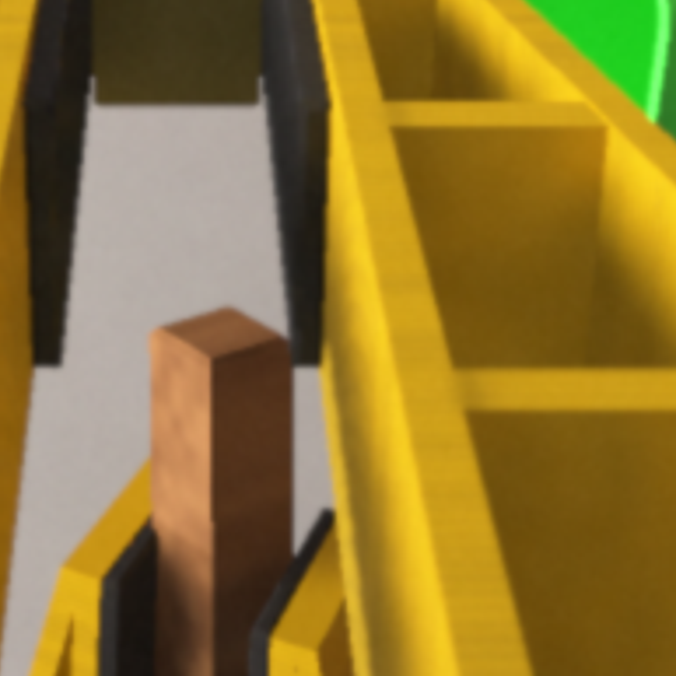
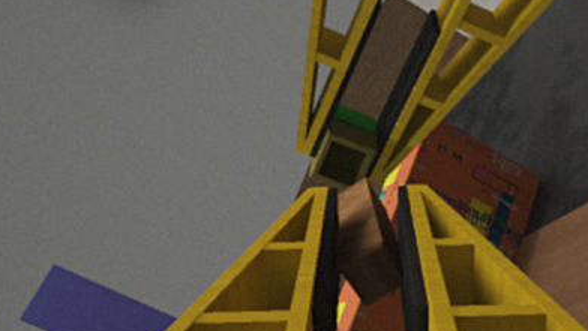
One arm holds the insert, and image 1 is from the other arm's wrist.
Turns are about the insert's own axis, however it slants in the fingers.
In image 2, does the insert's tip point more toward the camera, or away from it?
away
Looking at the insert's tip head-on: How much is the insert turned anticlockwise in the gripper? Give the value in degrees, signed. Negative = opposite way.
-31
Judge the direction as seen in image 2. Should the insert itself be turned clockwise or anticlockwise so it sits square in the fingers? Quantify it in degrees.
clockwise, 31°
